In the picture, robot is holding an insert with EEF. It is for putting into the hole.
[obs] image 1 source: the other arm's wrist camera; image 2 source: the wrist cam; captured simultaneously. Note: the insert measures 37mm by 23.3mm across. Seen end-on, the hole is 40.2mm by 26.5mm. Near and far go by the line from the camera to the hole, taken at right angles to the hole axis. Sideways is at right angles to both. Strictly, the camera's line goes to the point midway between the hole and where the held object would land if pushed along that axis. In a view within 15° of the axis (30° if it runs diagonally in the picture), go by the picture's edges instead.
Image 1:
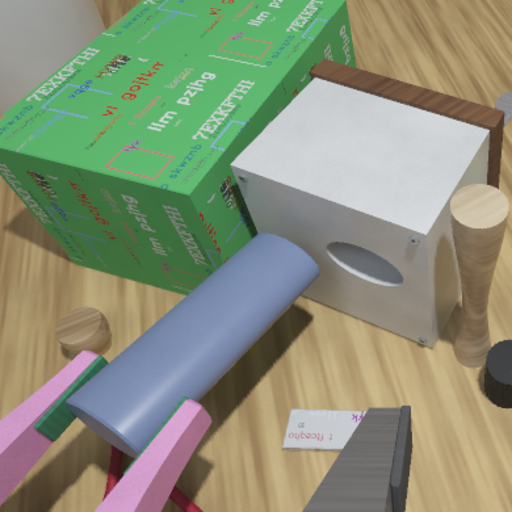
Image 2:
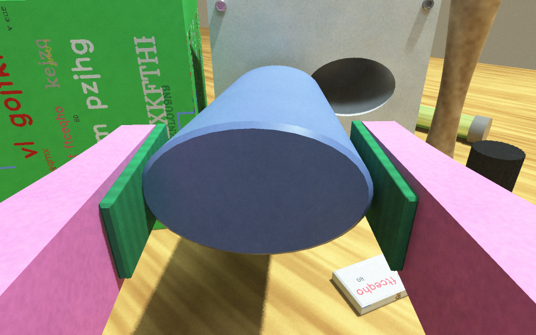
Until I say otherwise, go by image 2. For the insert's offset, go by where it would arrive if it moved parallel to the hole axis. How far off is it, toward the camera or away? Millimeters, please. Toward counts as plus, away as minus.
+17.3 mm

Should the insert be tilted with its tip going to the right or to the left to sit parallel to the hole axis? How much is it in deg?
0°

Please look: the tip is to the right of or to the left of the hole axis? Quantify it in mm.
left, 29.3 mm

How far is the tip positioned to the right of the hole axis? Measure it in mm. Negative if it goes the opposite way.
-29.3

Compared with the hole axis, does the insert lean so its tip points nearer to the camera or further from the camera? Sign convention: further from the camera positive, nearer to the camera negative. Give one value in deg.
+9

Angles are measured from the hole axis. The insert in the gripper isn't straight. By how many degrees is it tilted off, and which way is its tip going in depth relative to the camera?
9°, tip away from the camera

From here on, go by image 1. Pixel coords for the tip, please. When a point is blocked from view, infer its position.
[288, 254]

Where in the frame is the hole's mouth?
[364, 264]

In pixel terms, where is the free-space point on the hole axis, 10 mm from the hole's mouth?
[353, 281]

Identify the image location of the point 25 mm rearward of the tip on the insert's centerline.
[250, 291]

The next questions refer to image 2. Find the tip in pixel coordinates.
[275, 94]

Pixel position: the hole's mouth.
[350, 87]

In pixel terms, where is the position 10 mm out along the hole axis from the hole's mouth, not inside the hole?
[356, 94]

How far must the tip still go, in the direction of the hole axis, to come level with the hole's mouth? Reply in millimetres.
9.8 mm

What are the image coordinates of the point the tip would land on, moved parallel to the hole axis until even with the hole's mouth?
[274, 87]

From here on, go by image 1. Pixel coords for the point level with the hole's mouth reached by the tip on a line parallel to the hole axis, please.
[300, 239]

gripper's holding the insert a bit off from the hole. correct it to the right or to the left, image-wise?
to the right

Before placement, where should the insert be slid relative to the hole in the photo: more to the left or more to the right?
It should be slid more to the right.
